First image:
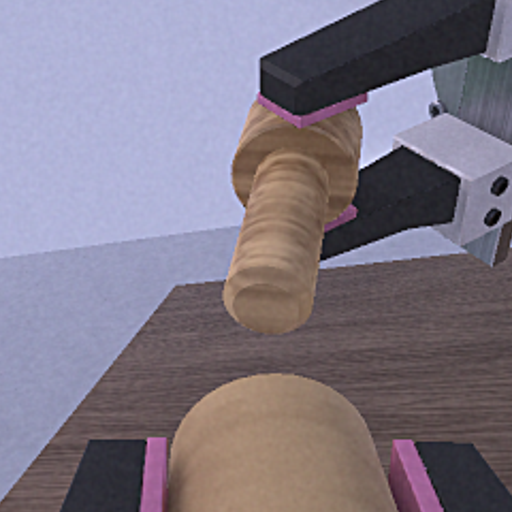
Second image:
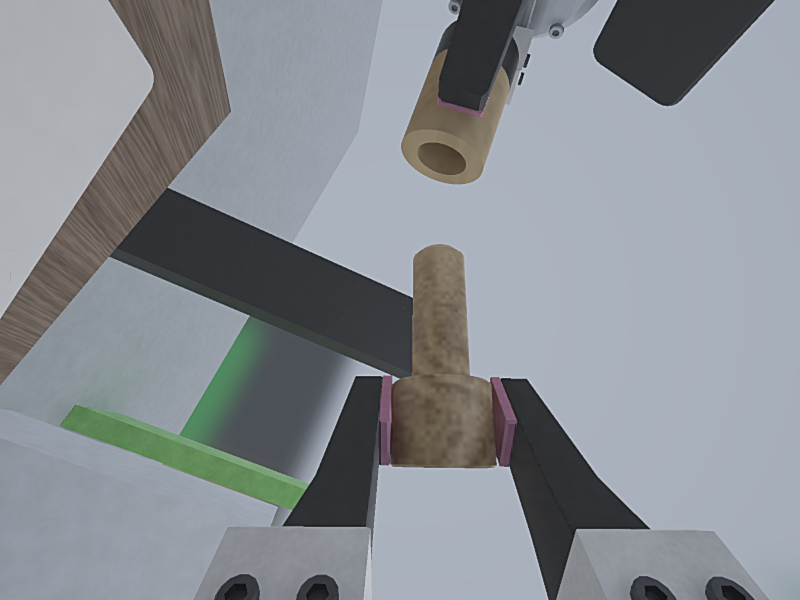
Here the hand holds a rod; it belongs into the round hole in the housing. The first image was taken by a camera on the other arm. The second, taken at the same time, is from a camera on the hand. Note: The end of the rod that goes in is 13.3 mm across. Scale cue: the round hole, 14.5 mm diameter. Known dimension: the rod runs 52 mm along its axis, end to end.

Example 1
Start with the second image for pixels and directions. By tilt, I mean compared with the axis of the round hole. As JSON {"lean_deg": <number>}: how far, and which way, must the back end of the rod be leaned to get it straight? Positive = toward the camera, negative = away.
{"lean_deg": -14.0}

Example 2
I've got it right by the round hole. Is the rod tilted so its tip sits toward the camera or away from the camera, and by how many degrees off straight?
Tip away from the camera, 14.0°

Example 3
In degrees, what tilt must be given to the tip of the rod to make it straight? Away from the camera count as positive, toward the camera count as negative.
-14.0°

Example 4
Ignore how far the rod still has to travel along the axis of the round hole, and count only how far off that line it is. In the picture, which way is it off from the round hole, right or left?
right

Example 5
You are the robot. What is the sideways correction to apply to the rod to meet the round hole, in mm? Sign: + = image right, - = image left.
-7.7 mm

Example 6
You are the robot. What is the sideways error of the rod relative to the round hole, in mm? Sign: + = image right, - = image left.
+7.7 mm

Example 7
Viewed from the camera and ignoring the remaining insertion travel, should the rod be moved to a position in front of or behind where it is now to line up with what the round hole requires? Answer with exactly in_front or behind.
behind

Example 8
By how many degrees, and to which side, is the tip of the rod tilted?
16.8° to the left

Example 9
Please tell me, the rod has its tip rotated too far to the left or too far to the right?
Too far to the left.
